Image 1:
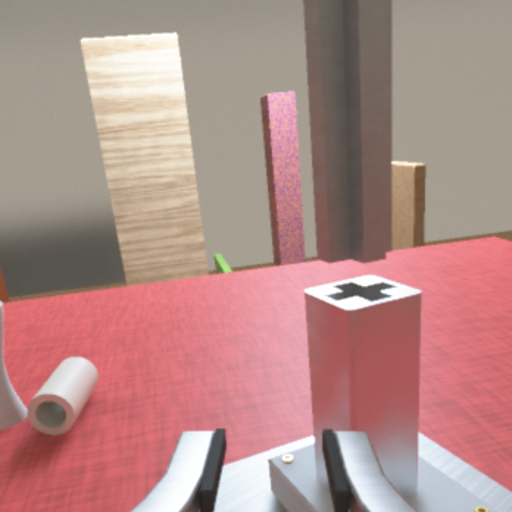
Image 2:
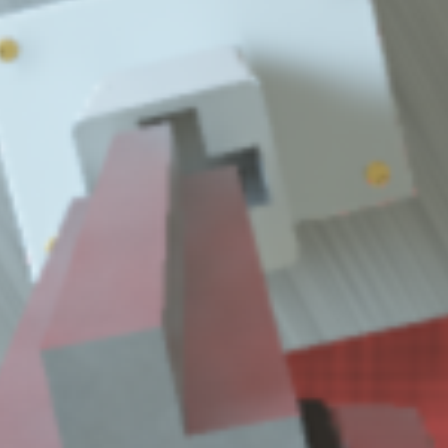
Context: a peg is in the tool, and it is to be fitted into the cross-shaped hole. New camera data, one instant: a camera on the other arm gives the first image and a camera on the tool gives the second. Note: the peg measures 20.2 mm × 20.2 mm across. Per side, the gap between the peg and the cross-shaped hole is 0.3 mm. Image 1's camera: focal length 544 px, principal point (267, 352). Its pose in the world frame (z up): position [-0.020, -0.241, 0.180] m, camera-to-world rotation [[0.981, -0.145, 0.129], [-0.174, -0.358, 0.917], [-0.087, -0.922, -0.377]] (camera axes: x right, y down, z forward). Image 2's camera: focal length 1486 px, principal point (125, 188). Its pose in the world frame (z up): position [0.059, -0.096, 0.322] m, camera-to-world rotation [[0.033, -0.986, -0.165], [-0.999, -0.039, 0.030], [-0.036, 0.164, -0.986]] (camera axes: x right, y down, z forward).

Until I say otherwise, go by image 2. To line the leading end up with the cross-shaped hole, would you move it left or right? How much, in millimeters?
3.2 mm right

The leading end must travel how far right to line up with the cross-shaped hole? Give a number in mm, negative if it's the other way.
+3.2

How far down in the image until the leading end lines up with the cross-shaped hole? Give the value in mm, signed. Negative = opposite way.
-0.4

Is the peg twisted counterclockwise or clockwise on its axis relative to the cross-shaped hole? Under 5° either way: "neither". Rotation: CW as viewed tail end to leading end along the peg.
neither
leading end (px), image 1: (354, 255)
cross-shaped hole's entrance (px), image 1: (360, 291)
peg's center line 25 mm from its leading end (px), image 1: (352, 161)
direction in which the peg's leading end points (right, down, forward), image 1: [0.09, 0.92, 0.38]
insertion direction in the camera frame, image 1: [0.09, 0.92, 0.38]
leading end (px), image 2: (159, 209)
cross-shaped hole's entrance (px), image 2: (185, 193)
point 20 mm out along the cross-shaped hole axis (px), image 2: (186, 222)
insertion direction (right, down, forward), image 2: [0.04, -0.16, 0.99]
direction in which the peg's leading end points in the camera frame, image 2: [0.04, -0.16, 0.99]
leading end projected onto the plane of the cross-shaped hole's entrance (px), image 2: (160, 195)
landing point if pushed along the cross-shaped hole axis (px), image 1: (355, 288)
